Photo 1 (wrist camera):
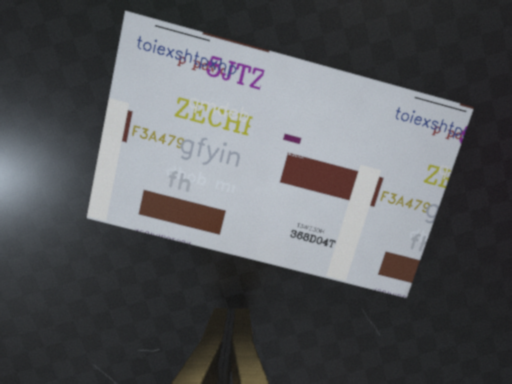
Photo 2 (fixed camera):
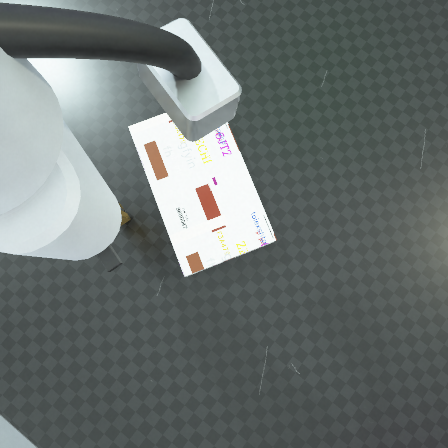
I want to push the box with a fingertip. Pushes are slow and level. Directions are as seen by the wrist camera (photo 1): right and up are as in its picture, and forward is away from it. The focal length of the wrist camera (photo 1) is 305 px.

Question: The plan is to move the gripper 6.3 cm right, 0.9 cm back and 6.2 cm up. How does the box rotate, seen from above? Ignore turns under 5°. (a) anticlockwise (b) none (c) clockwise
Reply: a

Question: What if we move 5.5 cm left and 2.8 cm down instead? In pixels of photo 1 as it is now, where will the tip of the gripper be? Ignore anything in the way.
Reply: [115, 379]

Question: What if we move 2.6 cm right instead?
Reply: [286, 322]
